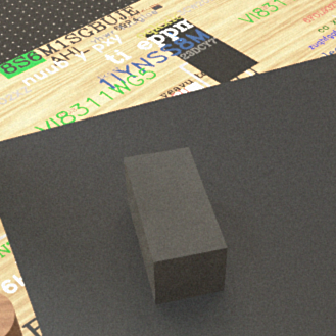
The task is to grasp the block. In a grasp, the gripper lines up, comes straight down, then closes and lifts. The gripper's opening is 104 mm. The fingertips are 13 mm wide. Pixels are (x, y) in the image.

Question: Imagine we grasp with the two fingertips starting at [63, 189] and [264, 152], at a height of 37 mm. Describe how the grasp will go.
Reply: The fingers miss it, and close on air.
